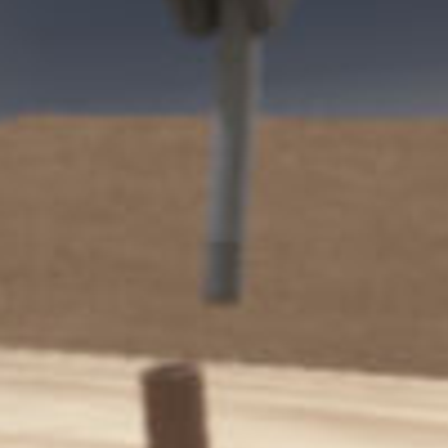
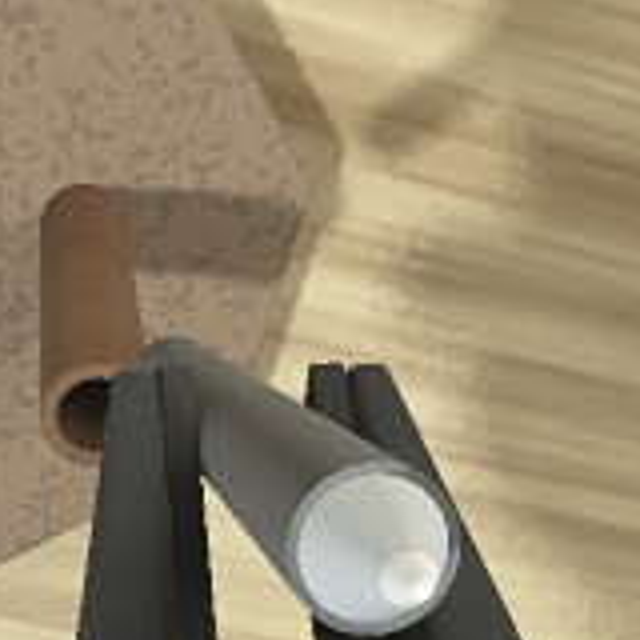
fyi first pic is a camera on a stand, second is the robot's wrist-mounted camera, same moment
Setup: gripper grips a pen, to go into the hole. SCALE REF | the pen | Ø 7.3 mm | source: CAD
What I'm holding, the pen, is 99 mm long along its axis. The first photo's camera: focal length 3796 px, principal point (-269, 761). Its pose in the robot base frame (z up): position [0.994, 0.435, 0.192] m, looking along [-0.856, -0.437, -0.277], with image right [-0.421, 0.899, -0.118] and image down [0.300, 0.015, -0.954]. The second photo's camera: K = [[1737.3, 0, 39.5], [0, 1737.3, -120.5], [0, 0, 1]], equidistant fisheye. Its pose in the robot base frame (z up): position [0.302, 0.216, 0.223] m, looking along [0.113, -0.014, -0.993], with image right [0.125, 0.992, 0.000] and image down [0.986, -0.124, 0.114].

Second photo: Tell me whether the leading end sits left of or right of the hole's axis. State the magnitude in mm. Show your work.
Leading end at (173, 373), hole at (97, 416)
Gap along the axis ≈ 9.7 mm
Pushed straight in, it lands at (166, 335)
Its miss has a component of 78.3 px right
Scale that way ≈ 10.26 px/mm
Offset = 78.3 / 10.26 = 7.6 mm
Answer: right, 7.6 mm
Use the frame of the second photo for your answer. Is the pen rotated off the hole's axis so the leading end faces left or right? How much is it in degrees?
left, 3°
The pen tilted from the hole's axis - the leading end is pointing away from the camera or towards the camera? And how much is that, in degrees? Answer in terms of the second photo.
away, 18°
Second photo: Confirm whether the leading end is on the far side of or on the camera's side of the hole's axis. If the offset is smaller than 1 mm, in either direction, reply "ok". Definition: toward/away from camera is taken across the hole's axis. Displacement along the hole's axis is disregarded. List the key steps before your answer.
The second photo: leading end at (173, 373), hole at (97, 416)
The first photo: leading end at (221, 303), hole at (171, 368)
Let g be the gap along the axis, d the offset away from the second photo's camera, and s the offset to the right in the second photo
s ≈ 7.6 mm
In the second photo it looks -3.4 mm out along the axis: 0.41 g + 0.91 d - 0.05 s = -3.4
In the first photo it looks 10.4 mm out along the axis: 0.98 g - 0.18 d - 0.06 s = 10.4
Solving: g = 9.7 mm, d = -7.7 mm
Answer: camera's side
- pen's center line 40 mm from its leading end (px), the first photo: (237, 74)
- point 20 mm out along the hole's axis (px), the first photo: (161, 254)
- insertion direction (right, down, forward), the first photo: [0.12, 0.95, 0.28]
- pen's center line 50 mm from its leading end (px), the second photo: (244, 436)
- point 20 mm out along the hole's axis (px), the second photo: (104, 508)
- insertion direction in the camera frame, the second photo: [0.00, -0.11, 0.99]
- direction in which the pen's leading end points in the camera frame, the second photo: [-0.01, 0.20, 0.98]
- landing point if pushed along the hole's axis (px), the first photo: (226, 357)
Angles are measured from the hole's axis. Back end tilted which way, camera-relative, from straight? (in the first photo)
Away from the camera.
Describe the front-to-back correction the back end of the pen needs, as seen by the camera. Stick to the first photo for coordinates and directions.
Leaning toward the camera
